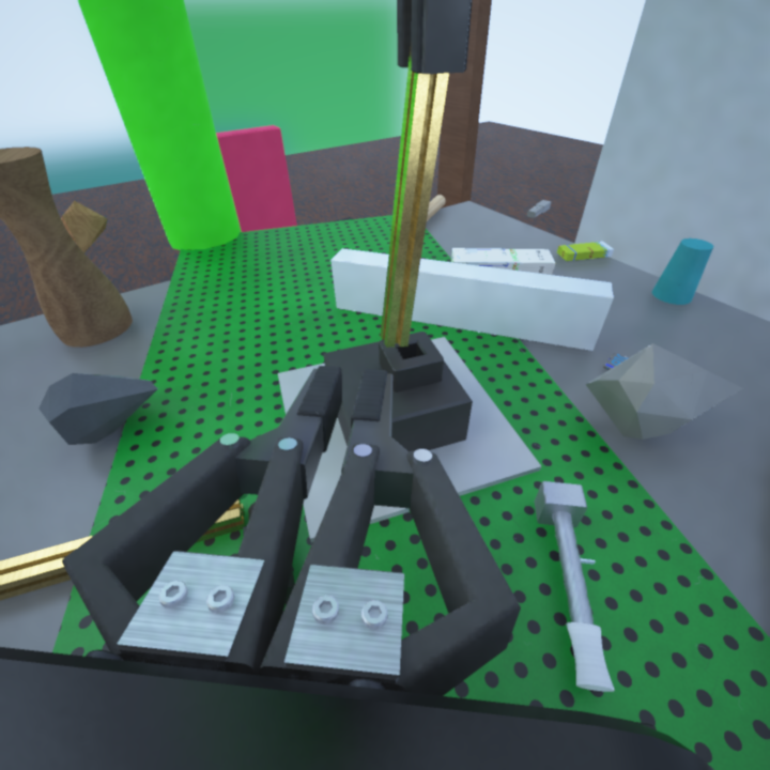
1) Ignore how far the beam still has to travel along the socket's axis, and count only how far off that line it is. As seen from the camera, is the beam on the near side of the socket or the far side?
near
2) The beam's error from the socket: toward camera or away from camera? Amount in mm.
Toward camera, 3 mm.
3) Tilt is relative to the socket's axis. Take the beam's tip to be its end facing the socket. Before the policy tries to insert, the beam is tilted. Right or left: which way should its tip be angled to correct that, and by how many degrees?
Right, 6.9 degrees
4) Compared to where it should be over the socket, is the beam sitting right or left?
left
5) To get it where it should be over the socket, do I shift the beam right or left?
right
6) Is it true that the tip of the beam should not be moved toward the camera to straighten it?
Yes
